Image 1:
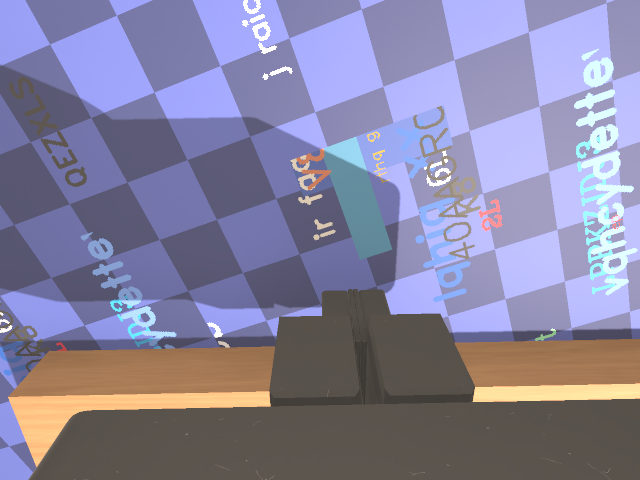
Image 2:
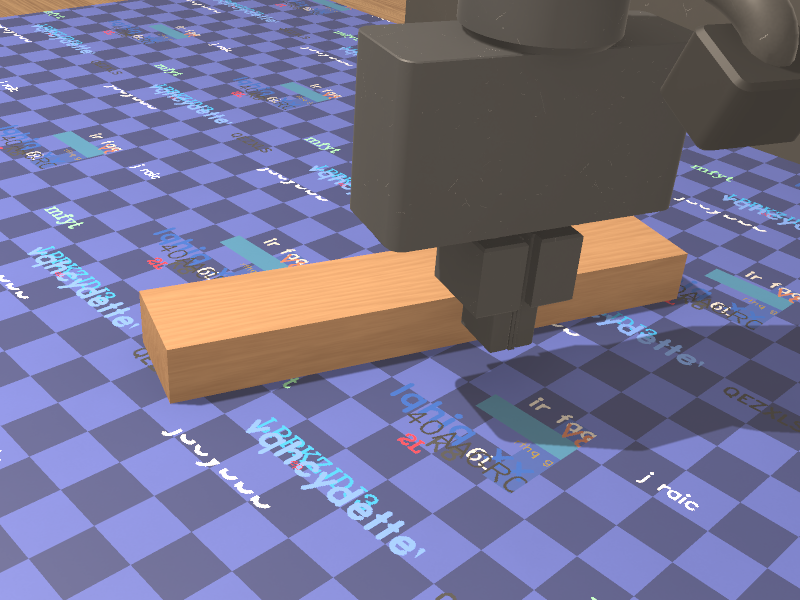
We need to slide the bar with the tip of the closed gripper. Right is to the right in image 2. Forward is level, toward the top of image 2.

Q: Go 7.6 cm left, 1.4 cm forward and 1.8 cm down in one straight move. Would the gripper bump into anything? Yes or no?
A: Yes
